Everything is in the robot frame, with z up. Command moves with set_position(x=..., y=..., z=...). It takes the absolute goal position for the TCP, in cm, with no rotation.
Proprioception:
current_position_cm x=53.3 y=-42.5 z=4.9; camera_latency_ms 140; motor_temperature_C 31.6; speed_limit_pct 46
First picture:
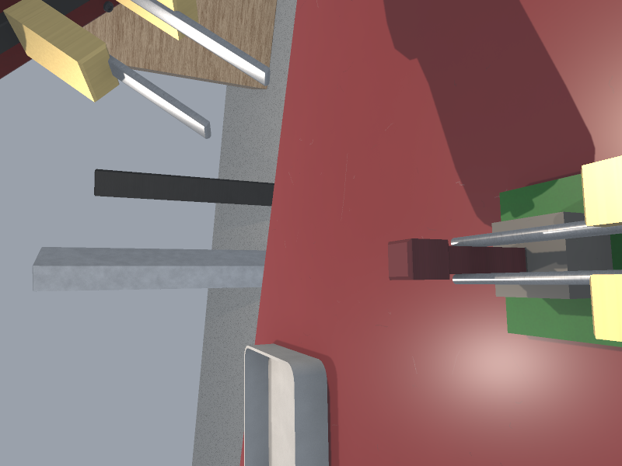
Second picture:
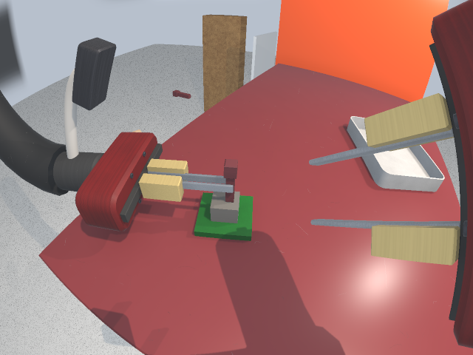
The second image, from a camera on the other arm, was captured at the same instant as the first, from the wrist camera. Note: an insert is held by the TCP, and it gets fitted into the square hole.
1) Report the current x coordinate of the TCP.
53.3
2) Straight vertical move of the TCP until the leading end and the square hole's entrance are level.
set_position(x=53.3, y=-42.5, z=4.9)
